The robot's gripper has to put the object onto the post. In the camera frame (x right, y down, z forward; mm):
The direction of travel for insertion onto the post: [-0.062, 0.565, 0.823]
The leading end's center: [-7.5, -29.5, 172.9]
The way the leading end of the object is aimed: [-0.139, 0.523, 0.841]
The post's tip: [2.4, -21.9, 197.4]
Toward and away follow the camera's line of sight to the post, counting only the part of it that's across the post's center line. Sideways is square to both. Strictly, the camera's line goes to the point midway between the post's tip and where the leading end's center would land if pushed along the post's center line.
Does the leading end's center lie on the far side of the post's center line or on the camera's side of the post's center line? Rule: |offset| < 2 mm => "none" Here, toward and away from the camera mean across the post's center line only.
Camera's side
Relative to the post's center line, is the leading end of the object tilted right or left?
Left
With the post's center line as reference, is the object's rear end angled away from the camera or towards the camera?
Towards
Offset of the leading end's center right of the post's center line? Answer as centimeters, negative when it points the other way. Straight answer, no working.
-1.10
